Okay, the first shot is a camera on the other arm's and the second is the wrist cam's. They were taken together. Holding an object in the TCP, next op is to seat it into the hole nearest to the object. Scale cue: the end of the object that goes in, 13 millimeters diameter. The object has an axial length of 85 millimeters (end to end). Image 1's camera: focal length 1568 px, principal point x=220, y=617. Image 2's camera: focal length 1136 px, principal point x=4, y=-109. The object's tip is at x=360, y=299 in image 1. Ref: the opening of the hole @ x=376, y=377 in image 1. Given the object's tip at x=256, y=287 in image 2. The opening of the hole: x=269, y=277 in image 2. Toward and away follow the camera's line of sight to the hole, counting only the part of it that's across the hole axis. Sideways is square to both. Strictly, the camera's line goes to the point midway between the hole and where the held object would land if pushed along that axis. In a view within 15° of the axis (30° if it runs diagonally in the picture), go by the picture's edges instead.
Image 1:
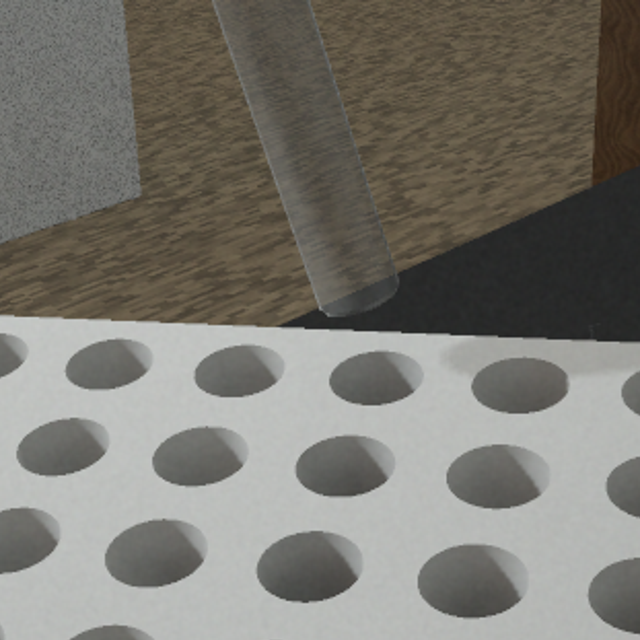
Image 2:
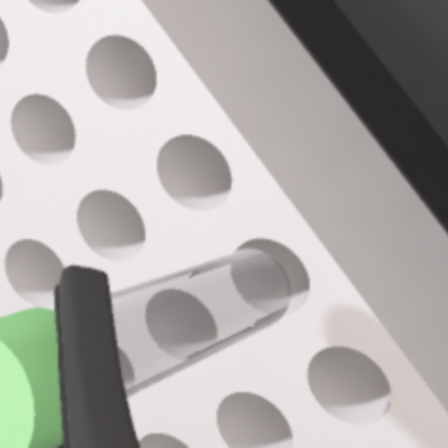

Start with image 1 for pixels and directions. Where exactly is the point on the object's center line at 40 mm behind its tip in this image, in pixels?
x=276, y=47

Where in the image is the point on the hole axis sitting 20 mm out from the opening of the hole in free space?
x=367, y=267

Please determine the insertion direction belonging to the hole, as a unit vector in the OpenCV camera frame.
[0.13, 0.73, 0.67]

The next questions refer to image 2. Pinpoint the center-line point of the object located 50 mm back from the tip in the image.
x=121, y=342

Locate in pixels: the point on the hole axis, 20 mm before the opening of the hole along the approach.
x=232, y=332

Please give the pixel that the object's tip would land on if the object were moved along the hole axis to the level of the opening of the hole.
x=277, y=256

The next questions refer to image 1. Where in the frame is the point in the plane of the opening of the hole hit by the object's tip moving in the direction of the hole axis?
x=365, y=363

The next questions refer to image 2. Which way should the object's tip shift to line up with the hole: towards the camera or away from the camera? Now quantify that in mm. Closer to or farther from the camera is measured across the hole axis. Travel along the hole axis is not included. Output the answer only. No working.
away, 4.5 mm

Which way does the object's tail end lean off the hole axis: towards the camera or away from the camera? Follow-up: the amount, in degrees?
towards, 14 degrees

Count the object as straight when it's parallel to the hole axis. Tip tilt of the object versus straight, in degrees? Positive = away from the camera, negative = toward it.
+14°

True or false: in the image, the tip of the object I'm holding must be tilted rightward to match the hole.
False

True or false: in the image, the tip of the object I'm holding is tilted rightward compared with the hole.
True

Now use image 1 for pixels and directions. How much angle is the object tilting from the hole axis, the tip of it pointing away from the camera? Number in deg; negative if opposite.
-13

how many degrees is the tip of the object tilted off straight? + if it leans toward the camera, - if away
+13°

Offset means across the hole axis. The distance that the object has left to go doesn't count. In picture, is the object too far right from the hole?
No
